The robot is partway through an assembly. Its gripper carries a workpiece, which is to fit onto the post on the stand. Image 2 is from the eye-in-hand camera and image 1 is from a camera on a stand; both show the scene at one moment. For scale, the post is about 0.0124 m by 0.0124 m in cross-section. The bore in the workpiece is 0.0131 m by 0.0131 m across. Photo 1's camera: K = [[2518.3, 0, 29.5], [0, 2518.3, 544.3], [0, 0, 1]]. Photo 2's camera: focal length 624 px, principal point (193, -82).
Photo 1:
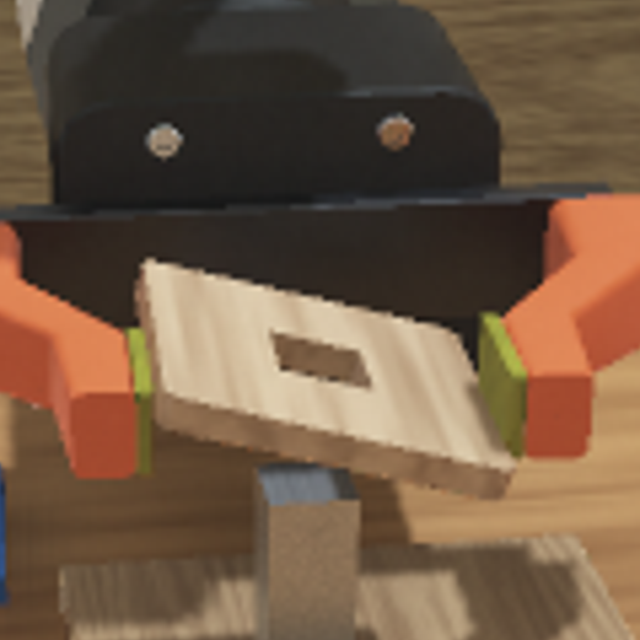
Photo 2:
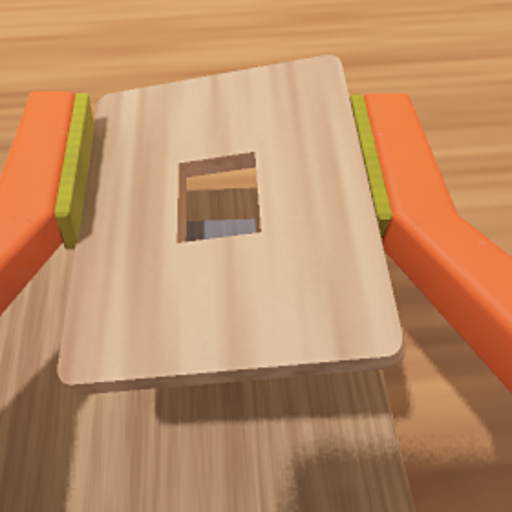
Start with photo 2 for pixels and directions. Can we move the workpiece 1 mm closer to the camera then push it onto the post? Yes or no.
No. Tilt the workpiece's tail end 16° right and 2° farther from the camera, pivoting on its bottom. Twist it 2° counterclockwise, as seen from its tail end. Then make that move, and slide it straight on.

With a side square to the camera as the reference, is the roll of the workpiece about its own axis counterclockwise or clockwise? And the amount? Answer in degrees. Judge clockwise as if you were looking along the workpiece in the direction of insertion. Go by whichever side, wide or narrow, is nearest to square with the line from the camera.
clockwise, 25°
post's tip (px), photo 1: (307, 481)
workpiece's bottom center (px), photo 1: (310, 392)
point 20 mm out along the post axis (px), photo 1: (309, 348)
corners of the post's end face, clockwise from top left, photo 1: (256, 464), (343, 459), (359, 499), (269, 505)
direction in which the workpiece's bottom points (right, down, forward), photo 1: [-0.24, 0.86, 0.44]
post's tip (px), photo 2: (223, 255)
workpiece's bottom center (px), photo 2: (224, 210)
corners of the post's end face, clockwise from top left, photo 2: (186, 221), (254, 218), (262, 292), (189, 295)
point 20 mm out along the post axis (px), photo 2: (226, 195)
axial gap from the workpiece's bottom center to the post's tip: 14 mm
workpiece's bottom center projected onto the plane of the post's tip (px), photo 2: (222, 250)
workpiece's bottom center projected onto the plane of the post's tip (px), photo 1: (308, 484)
